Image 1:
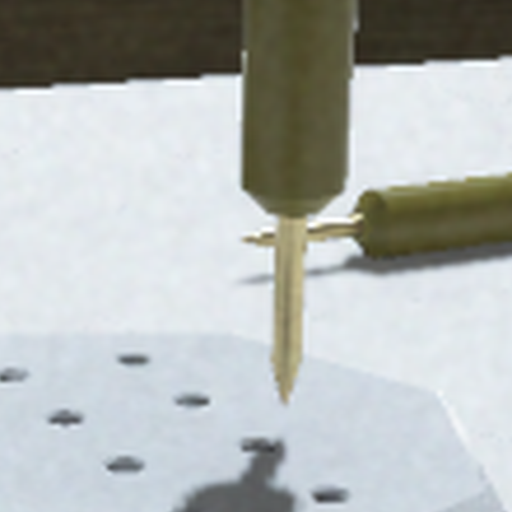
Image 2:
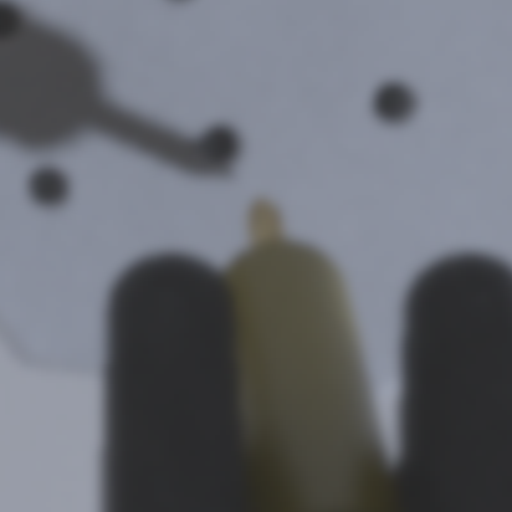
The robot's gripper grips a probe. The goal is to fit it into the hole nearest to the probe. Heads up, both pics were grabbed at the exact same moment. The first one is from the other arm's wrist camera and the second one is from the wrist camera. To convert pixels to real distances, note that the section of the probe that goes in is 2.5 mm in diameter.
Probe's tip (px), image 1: (284, 405)
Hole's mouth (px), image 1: (257, 444)
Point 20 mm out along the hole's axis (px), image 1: (265, 206)
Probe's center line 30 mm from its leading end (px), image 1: (298, 44)
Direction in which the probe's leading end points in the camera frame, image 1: [-0.01, 0.95, 0.30]
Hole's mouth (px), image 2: (218, 145)
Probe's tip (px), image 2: (259, 198)
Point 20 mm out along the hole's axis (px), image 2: (236, 255)
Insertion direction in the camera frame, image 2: [-0.04, -0.44, 0.90]
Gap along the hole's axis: 2.3 mm
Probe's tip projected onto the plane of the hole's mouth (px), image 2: (257, 186)
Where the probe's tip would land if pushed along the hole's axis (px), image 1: (283, 431)
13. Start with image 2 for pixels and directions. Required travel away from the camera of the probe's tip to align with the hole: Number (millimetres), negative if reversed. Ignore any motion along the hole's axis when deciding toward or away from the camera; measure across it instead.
-3.3
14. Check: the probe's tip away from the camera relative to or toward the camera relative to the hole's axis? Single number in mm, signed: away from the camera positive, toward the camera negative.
3.3
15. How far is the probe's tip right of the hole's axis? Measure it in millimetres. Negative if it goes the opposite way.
2.1
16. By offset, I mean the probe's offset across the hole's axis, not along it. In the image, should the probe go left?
Yes
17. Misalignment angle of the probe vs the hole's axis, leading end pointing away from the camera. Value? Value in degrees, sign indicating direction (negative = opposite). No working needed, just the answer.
0
